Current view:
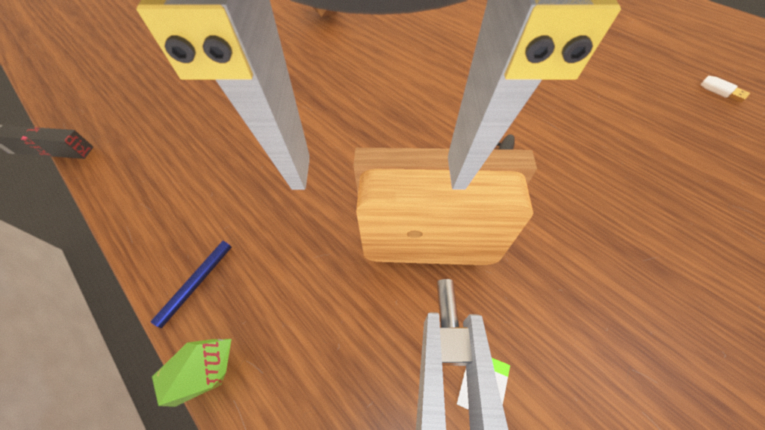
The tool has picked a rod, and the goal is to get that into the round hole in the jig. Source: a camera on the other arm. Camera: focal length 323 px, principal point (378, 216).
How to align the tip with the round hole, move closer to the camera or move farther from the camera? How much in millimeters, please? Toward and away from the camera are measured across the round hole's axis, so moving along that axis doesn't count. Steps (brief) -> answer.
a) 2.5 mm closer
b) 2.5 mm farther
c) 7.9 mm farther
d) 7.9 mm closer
Tip at (444, 282), round hole at (414, 234)
Gap along the axis ≈ 28.2 mm
Pushed straight in, it lands at (442, 235)
Its miss has a component of 2.0 px farther from the camera
Scale that way ≈ 0.8 px/mm
Offset = 2.0 / 0.8 = 2.5 mm
Answer: a
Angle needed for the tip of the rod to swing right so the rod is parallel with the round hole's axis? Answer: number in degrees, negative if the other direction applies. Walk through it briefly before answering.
Tip at (444, 282)
30 mm back along its center line: (451, 341)
If it were straight, that would be at (448, 340)
The difference has a component of 3.2 px right
At about 2.08 px/mm, that's 3.2 / 2.08 = 1.5 mm
Its rear end leans asin(1.5 / 30) = 3° that way, so its tip points left
Answer: +3
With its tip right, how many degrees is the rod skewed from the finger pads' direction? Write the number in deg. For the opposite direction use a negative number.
-3
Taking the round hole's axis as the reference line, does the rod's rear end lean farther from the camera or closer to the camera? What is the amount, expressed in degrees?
1 degree farther
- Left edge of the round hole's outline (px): (406, 234)
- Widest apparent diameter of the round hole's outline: 16 px
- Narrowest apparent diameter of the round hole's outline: 7 px
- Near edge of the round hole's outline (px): (414, 230)
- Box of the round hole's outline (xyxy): [406, 230, 422, 237]
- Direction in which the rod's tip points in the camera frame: [0.00, -0.86, 0.50]
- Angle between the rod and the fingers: 3 degrees
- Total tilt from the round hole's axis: 3 degrees
